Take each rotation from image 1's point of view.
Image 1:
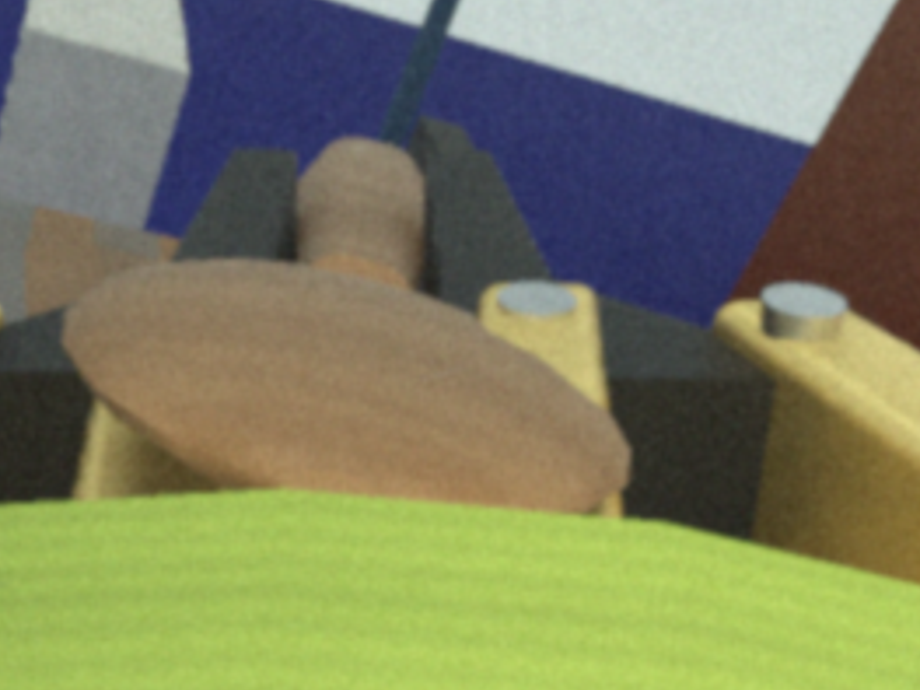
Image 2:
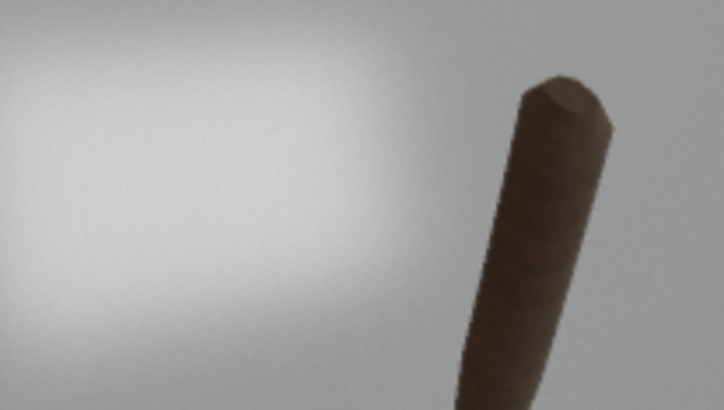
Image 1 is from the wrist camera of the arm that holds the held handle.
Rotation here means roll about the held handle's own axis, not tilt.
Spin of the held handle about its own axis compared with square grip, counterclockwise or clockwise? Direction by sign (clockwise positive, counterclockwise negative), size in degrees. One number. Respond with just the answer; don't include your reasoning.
14
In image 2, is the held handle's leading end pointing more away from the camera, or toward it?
toward
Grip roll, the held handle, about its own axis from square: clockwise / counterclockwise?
clockwise
